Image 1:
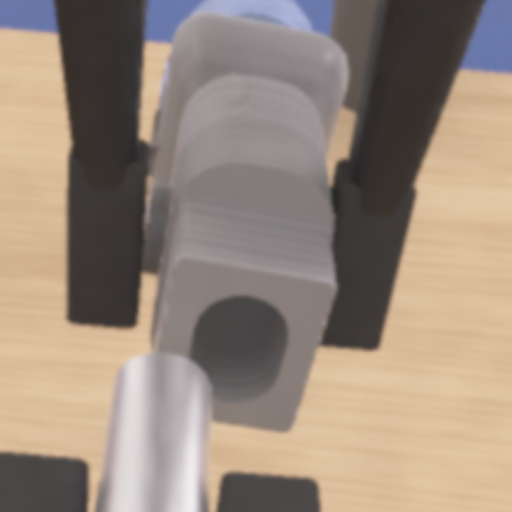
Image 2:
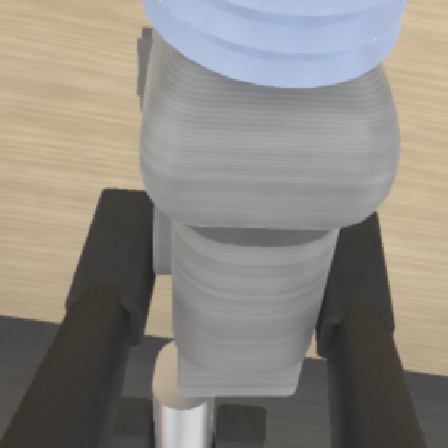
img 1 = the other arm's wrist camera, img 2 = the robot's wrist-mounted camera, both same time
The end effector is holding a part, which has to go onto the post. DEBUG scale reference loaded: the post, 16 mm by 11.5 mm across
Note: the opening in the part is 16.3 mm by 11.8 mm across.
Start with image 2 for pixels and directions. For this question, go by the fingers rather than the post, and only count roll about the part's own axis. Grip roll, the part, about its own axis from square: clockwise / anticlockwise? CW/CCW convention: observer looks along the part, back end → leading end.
anticlockwise
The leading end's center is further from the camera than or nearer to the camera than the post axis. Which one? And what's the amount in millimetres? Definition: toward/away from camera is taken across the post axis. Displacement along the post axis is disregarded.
nearer, 1 mm
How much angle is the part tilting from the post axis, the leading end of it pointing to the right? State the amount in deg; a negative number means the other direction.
0
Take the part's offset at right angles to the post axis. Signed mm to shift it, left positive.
9 mm
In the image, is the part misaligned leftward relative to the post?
No
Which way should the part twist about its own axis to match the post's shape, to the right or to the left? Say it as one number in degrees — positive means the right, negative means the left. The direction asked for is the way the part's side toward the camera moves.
-5
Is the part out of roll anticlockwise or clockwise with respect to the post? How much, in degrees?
anticlockwise, 5°
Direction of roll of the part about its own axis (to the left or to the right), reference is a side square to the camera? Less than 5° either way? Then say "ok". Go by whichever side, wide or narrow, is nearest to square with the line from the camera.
right
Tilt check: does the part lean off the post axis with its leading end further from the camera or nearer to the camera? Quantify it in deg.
further, 1°
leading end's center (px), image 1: (237, 351)
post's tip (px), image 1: (160, 410)
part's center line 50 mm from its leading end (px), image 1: (239, 167)
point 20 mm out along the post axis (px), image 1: (168, 316)
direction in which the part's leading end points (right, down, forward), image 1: [-0.03, 0.70, -0.72]
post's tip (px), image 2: (185, 372)
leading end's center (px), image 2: (235, 336)
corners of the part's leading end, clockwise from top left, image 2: (182, 282), (285, 284), (296, 396), (177, 397)
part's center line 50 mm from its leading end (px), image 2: (260, 99)
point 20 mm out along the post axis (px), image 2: (185, 305)
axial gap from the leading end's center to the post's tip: 13 mm
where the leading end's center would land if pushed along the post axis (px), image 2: (231, 377)
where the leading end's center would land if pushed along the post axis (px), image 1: (237, 414)
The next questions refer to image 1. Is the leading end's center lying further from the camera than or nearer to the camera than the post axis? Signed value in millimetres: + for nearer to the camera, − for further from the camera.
0
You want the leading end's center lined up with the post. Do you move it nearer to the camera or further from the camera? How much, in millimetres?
0 mm
